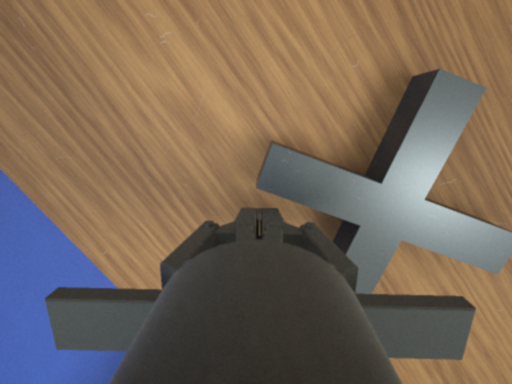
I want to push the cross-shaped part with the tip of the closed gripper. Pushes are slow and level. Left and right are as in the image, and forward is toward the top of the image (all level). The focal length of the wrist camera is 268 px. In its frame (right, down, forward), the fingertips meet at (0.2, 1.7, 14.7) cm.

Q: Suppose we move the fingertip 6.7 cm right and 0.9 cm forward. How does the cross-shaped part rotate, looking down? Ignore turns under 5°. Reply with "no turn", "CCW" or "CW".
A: no turn

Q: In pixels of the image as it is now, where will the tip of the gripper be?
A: (384, 208)

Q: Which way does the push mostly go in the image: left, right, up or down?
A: right

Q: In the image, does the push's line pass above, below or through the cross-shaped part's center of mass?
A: Through it

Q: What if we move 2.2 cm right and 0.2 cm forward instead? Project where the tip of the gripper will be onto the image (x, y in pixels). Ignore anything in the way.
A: (298, 220)
